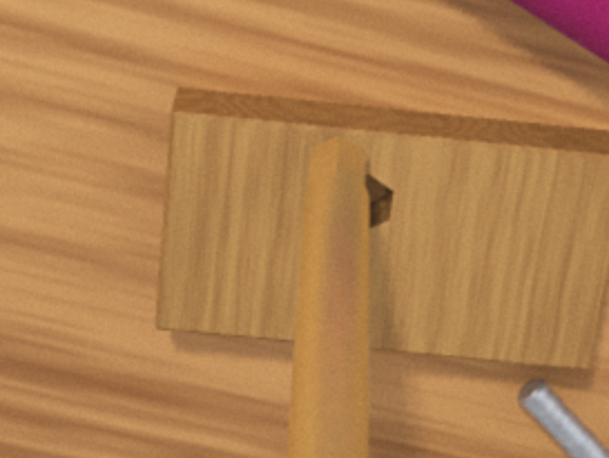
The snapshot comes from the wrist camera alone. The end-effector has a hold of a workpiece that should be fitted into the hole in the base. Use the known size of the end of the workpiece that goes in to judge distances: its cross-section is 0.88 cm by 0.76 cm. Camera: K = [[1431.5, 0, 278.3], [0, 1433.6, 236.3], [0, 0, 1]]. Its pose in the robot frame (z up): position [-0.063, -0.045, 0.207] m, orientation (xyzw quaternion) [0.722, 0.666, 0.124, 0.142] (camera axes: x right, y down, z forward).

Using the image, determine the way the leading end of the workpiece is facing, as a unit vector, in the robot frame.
[-0.22, 0.06, -0.97]
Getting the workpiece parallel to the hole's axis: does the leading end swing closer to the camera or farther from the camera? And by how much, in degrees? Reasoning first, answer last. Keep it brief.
If it were straight, the workpiece would be seen about 19° from end-on
It's seen about 32° from end-on
Its rear end leans 32 - 19 = 13° farther from the camera, so its leading end points closer to the camera
=> Farther, 13°
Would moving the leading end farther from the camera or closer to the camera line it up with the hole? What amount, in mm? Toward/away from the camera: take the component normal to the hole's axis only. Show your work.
Leading end at (337, 160), hole at (364, 203)
Gap along the axis ≈ 2.5 mm
Pushed straight in, it lands at (337, 154)
Its miss has a component of 50.9 px closer to the camera
Scale that way ≈ 6.58 px/mm
Offset = 50.9 / 6.58 = 7.7 mm
=> Farther, 7.7 mm
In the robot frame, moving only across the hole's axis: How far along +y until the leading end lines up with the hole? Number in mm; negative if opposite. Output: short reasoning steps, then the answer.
Move right ≈ 3.1 mm, along [-0.04, 1.00, 0.00]
Move farther from the camera ≈ 7.7 mm, along [1.00, 0.04, 0.00]
y: 3.1 × 1.0 + 7.7 × 0.04 = 3.4 mm
=> +3.4
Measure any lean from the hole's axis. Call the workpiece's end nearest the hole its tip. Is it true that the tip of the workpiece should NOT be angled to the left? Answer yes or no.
no
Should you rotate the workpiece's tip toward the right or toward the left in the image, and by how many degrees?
Toward the left, 4°
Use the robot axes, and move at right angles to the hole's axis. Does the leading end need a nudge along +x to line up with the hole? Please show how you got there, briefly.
Move right ≈ 3.1 mm, along [-0.04, 1.00, 0.00]
Move farther from the camera ≈ 7.7 mm, along [1.00, 0.04, 0.00]
x: 3.1 × -0.04 + 7.7 × 1.0 = 7.6 mm
=> Yes
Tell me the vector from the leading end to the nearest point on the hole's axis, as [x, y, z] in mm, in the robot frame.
[7.6, 3.4, 0.0]
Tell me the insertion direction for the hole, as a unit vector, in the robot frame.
[0.00, 0.00, -1.00]
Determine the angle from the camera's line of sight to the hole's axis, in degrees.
21°
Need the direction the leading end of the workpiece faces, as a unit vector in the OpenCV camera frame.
[0.05, -0.57, 0.82]
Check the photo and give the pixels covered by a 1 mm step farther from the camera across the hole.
6.5
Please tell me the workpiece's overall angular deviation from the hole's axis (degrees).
13°
